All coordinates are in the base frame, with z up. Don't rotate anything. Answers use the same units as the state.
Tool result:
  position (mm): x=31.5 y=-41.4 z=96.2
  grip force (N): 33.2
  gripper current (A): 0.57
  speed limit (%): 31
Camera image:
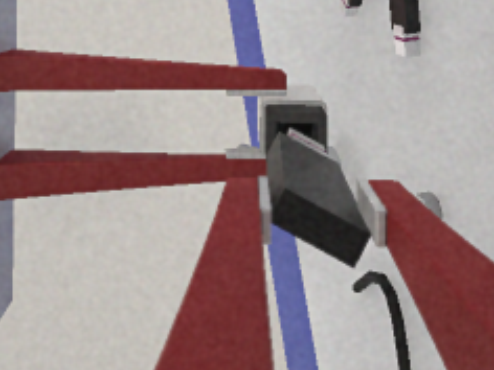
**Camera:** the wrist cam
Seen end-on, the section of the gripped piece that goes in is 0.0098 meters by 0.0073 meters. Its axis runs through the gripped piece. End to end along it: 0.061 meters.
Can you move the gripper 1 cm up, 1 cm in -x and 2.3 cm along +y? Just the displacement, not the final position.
x=-10.0 y=23.0 z=10.0
